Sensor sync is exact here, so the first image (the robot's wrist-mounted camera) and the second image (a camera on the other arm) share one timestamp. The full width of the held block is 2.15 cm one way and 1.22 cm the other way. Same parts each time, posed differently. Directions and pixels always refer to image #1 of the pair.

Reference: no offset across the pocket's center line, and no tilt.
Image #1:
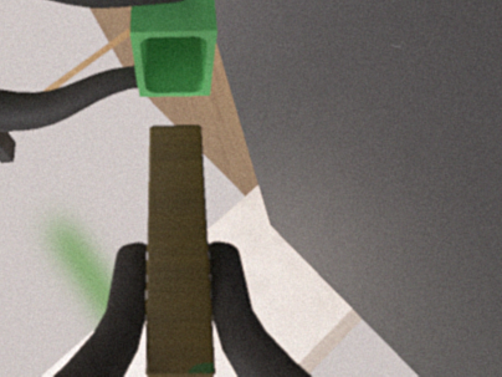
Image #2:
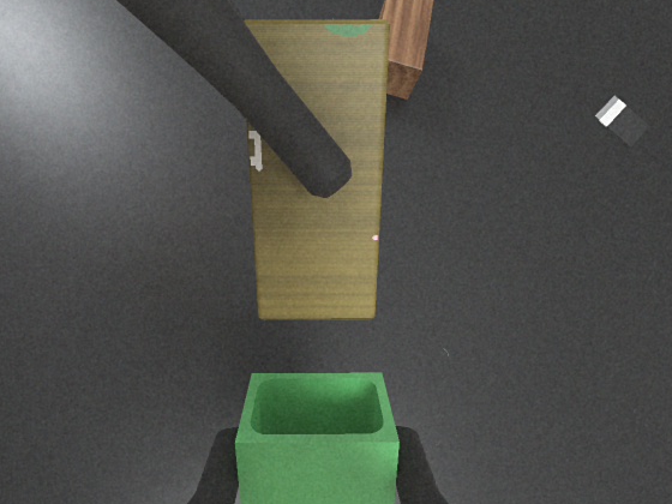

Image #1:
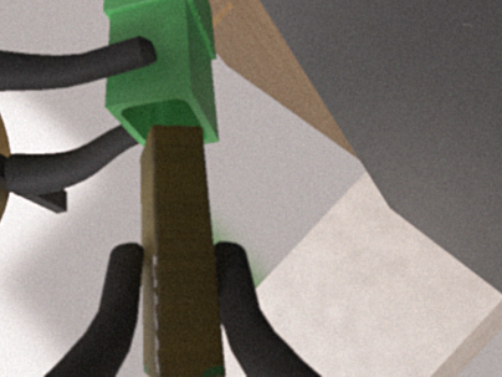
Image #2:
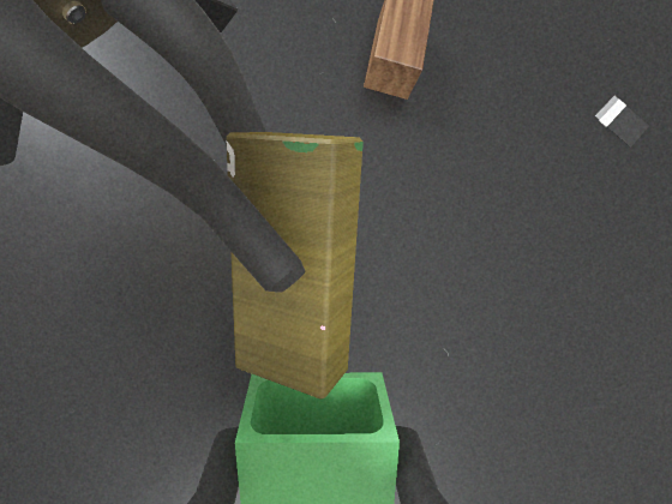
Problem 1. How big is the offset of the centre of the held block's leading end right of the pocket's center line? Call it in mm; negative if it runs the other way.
+0.4
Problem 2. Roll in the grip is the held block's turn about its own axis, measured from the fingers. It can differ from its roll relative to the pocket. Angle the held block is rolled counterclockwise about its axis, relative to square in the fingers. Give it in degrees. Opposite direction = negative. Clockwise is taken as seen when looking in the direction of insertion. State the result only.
-12
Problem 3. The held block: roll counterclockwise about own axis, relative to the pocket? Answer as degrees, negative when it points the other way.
-28
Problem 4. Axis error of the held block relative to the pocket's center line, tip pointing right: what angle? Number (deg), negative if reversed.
-1
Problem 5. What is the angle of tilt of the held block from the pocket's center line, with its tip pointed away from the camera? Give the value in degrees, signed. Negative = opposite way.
-2
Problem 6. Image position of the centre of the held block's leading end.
(169, 142)
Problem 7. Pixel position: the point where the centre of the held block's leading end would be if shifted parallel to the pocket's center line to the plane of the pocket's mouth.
(168, 116)
